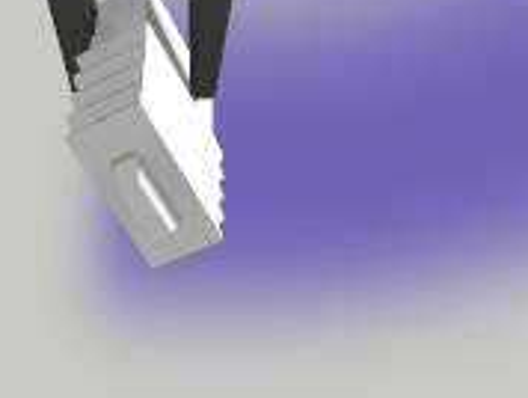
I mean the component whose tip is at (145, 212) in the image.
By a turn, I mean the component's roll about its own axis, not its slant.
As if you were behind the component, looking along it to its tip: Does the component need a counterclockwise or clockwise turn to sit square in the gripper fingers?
counterclockwise
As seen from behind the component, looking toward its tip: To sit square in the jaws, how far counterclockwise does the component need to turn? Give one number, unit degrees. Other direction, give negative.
25.3
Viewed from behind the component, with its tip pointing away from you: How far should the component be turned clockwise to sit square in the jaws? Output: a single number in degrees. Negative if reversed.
-25.3
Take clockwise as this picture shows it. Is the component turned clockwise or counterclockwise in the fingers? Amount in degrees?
counterclockwise, 25.3 degrees
